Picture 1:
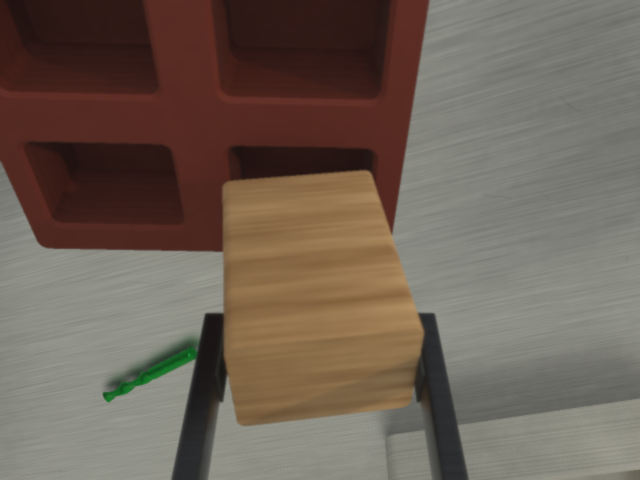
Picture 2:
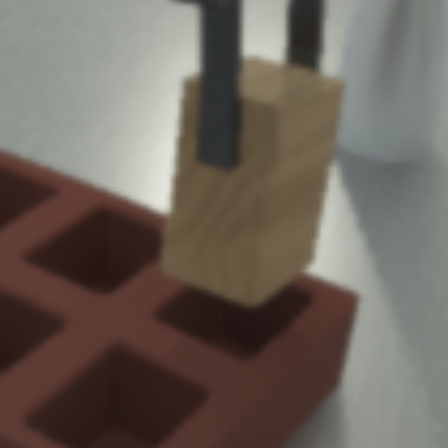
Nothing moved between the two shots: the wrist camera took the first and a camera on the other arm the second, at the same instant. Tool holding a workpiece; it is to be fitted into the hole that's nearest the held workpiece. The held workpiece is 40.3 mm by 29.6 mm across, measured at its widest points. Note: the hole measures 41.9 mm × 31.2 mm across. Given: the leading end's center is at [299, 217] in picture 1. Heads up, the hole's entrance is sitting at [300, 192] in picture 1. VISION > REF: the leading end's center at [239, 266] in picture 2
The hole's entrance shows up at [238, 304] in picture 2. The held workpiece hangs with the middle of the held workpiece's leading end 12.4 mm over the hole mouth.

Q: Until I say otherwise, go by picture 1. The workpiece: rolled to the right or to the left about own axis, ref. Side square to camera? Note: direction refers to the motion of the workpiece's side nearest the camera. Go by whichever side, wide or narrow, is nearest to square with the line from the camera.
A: right
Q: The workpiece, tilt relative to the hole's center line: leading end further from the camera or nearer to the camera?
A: further
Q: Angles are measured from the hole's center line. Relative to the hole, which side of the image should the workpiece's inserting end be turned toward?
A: Right
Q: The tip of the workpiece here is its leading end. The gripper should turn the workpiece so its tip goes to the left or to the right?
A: So the tip goes to the right.
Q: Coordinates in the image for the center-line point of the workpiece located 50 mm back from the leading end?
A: [322, 364]
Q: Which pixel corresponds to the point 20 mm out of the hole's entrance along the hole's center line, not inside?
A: [298, 239]
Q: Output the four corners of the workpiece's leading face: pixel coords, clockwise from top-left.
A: [221, 181], [372, 169], [366, 249], [233, 261]
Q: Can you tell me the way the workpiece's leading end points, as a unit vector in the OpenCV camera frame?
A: [-0.13, -0.67, 0.73]
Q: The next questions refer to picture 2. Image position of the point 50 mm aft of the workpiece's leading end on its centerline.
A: [264, 94]
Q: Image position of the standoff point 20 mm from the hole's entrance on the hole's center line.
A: [246, 244]
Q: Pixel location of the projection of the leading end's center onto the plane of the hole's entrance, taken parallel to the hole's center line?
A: [234, 302]
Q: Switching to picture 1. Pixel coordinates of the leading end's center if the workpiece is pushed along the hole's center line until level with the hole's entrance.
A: [300, 189]
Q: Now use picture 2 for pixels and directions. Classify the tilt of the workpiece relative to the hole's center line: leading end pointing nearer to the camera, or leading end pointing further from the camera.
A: nearer
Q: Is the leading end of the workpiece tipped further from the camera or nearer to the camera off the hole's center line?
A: nearer
